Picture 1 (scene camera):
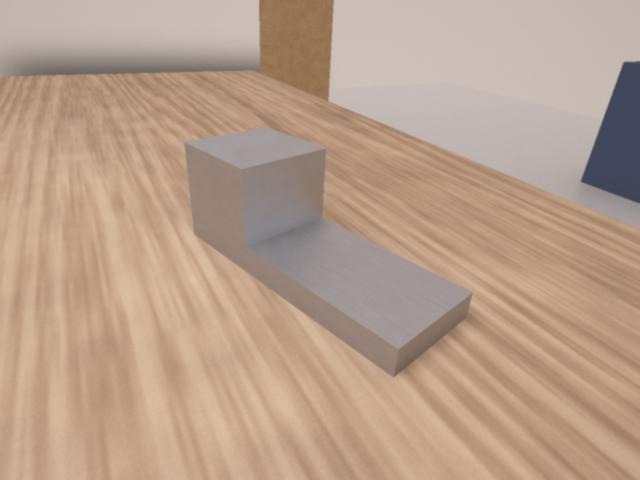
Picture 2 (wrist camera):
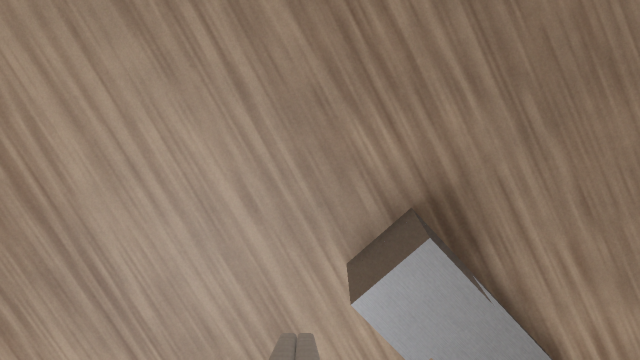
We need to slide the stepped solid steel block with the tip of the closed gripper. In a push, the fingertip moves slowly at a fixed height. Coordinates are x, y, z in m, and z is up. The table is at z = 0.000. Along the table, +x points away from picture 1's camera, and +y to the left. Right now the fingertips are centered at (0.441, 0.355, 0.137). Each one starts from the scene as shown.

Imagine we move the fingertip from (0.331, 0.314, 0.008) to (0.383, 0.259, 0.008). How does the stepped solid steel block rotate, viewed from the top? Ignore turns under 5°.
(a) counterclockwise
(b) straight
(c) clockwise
a

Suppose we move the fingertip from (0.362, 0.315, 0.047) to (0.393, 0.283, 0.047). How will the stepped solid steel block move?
It slides along with almost no turn.

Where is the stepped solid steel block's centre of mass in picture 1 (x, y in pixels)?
(283, 218)
